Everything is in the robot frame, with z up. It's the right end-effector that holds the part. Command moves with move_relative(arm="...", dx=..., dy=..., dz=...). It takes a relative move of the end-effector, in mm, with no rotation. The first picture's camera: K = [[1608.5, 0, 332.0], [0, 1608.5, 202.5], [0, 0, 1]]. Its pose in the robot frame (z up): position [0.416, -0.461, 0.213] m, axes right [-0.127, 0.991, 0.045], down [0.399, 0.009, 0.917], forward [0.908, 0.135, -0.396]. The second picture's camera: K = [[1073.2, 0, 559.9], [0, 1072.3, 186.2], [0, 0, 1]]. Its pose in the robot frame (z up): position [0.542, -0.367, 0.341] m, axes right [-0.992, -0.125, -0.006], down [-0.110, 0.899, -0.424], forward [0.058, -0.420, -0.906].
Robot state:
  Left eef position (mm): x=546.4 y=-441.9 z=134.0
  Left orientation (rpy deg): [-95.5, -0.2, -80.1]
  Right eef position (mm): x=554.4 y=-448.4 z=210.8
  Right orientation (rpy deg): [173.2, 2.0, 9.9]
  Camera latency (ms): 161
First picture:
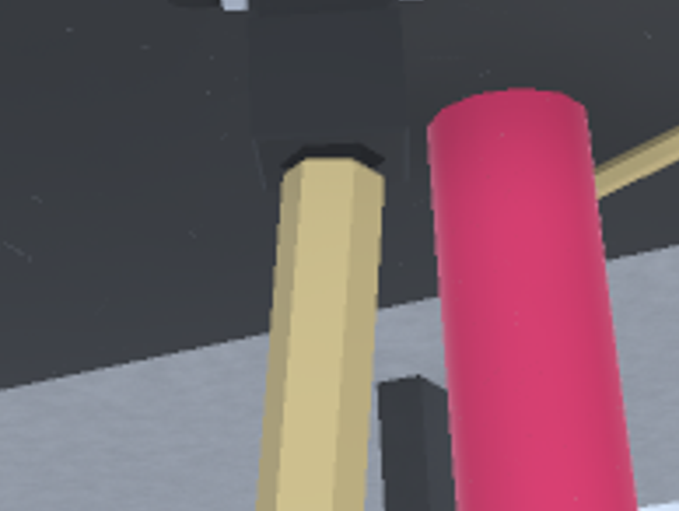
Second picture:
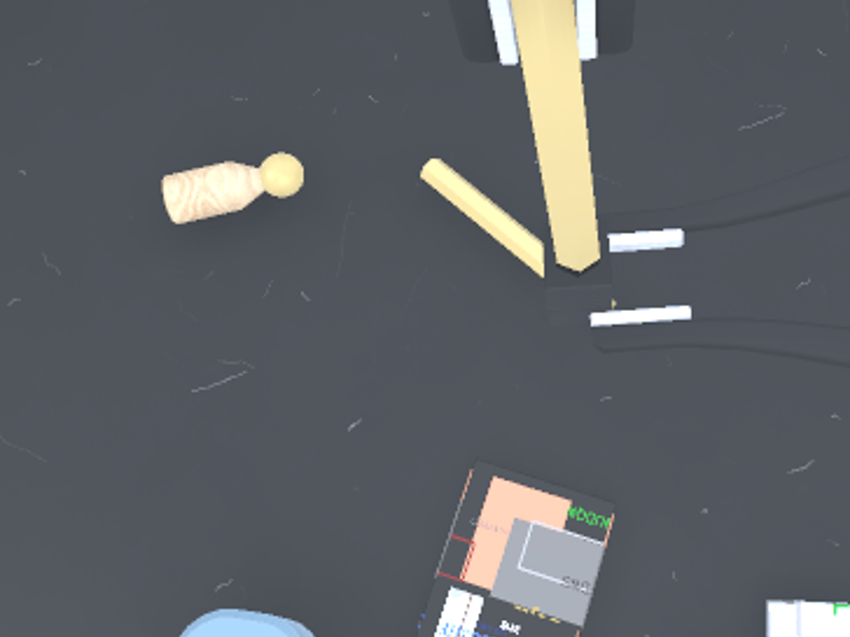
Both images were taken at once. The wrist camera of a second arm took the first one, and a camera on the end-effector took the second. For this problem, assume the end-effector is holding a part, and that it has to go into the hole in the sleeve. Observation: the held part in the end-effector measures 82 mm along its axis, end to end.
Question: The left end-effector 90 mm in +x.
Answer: move_relative(arm="left", dx=90.0, dy=0.0, dz=0.0)
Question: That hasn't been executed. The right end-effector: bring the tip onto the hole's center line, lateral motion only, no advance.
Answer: move_relative(arm="right", dx=0.2, dy=0.0, dz=0.0)
